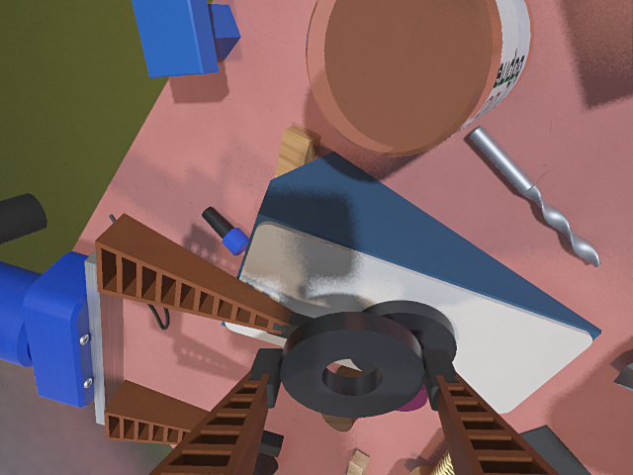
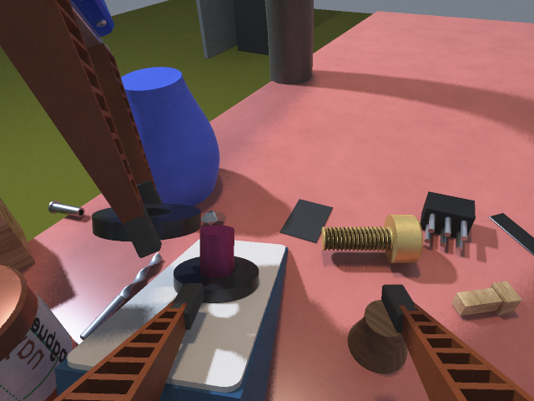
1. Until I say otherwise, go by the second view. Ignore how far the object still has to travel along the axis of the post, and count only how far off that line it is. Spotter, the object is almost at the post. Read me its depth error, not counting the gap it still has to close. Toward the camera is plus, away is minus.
+22.1 mm
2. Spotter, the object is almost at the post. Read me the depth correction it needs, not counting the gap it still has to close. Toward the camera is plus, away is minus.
-22.1 mm
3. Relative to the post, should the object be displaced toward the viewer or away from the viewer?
Away from the viewer
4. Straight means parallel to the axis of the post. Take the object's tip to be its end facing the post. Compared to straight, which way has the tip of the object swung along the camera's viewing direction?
Toward the camera
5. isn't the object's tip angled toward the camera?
yes
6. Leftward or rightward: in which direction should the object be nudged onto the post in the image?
Rightward
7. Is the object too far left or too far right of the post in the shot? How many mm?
Left, 36.9 mm
